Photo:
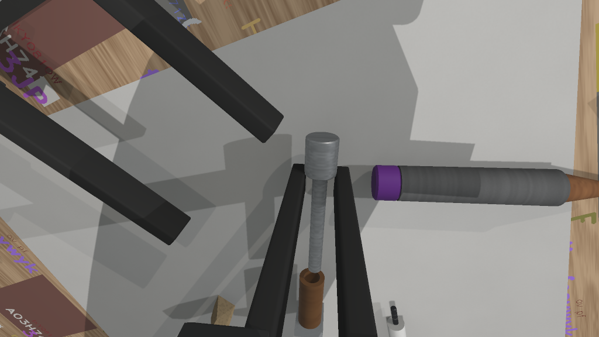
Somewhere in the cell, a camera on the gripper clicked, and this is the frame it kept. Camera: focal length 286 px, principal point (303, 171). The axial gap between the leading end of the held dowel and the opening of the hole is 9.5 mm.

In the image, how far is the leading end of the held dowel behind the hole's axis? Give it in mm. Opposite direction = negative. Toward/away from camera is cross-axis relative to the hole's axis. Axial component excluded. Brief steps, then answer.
Leading end at (314, 268), hole at (312, 276)
Gap along the axis ≈ 9.5 mm
Pushed straight in, it lands at (313, 281)
Its miss has a component of 4.1 px toward the viewer
Scale that way ≈ 1.41 px/mm
Offset = 4.1 / 1.41 = 2.9 mm
Final answer: -2.9
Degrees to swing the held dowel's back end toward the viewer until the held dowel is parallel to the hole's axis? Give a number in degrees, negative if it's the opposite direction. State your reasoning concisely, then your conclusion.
Leading end at (314, 268)
50 mm back along its center line: (319, 185)
If it were straight, that would be at (319, 185)
The difference has a component of 0.1 px away from the viewer
At about 1.05 px/mm, that's 0.1 / 1.05 = 0.1 mm
Its back end leans asin(0.1 / 50) = 0° that way
Final answer: 0
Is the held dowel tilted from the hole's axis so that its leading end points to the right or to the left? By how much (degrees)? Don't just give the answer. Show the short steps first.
Leading end at (314, 268)
50 mm back along its center line: (319, 185)
If it were straight, that would be at (319, 185)
The difference has a component of 0.0 px to the left
At about 2.2 px/mm, that's 0.0 / 2.2 = 0.0 mm
Its back end leans asin(0.0 / 50) = 0° that way
Final answer: 0°
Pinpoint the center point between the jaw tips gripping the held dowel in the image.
(320, 178)
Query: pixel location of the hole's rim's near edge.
(311, 283)
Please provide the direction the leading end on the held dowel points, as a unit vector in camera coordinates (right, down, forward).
[-0.03, 0.90, 0.44]
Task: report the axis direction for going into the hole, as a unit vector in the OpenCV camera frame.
[-0.03, 0.90, 0.44]
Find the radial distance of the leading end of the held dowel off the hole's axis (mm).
3.1
